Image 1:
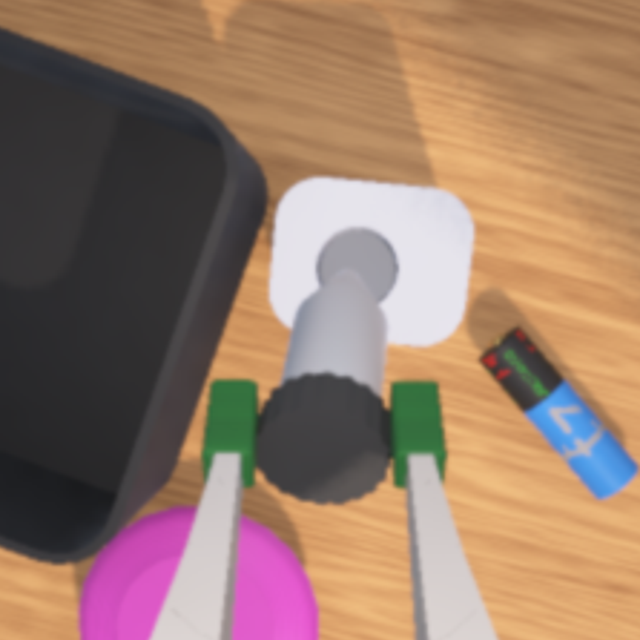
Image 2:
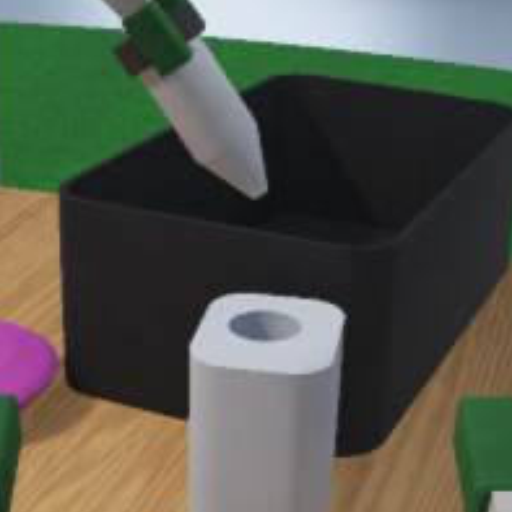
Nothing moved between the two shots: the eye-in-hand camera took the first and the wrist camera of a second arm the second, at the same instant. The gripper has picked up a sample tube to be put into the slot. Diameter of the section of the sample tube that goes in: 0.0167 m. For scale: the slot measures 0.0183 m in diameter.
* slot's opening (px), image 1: (357, 268)
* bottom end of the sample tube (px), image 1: (347, 278)
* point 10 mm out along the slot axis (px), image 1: (356, 267)
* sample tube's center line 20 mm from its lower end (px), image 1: (338, 344)
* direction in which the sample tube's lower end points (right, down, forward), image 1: [0.11, -0.67, 0.73]
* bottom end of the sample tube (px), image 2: (260, 194)
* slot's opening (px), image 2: (264, 325)
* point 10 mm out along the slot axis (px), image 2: (266, 288)
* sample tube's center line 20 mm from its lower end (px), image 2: (214, 124)
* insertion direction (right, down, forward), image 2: [-0.02, 0.86, 0.50]
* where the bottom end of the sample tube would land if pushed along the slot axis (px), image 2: (255, 322)
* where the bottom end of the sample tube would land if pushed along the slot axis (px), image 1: (350, 279)
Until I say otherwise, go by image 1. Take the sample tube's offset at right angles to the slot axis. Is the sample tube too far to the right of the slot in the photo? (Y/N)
N
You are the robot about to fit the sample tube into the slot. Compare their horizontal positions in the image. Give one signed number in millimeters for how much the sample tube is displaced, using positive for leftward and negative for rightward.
+1 mm
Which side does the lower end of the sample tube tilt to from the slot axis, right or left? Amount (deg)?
3.8 degrees right
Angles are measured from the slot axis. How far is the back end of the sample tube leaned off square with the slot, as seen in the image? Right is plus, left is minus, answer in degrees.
-3.8°
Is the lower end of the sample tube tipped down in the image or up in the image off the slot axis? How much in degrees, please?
34.4 degrees up
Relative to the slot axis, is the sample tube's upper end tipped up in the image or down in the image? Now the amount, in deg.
34.4 degrees down
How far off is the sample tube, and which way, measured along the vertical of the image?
2 mm toward the bottom
